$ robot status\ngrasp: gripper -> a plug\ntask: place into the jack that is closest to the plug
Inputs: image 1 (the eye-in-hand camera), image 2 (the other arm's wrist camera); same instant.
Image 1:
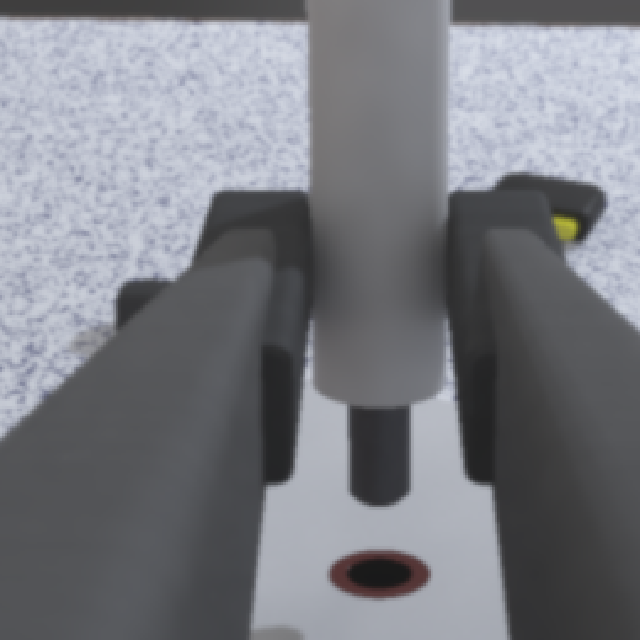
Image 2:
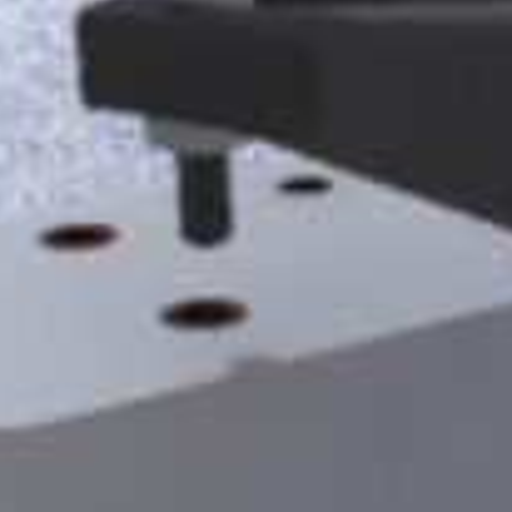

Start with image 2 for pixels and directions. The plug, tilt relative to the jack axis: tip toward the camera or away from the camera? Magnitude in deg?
0°
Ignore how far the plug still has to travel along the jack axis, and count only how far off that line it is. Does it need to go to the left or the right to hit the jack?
left
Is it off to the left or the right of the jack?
right
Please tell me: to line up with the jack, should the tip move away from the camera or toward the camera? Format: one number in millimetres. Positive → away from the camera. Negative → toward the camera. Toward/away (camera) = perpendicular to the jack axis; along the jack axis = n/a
0.5
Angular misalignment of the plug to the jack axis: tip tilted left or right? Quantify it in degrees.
0°
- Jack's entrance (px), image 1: (379, 573)
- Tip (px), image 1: (379, 497)
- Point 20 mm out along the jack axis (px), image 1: (379, 365)
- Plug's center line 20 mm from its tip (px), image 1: (379, 282)
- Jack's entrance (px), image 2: (203, 314)
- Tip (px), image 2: (206, 241)
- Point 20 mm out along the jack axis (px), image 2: (193, 124)
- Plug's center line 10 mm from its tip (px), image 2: (202, 146)
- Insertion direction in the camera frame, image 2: [0.04, 0.98, 0.21]
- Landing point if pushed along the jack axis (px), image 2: (210, 316)
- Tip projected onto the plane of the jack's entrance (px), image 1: (379, 578)
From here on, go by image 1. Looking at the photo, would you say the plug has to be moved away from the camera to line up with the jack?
Yes
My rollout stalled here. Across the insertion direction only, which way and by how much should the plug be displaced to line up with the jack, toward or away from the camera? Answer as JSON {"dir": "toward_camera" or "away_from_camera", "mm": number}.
{"dir": "away_from_camera", "mm": 0.9}
